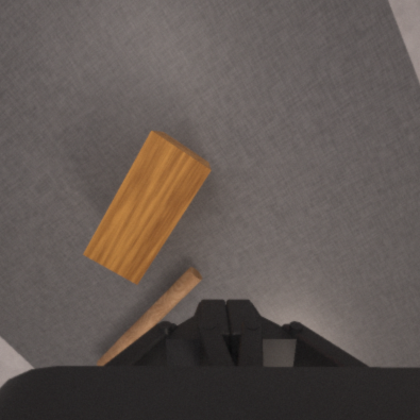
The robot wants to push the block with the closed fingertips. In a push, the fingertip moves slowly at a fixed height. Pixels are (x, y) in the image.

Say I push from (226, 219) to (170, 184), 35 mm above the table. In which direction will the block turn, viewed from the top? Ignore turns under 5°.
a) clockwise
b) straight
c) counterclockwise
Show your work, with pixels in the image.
In the image, it goes mostly left.
The center of mass is at (151, 204).
The push's line passes above the center of mass.
Pushing left, above the center of mass, turns it counterclockwise.
Answer: c
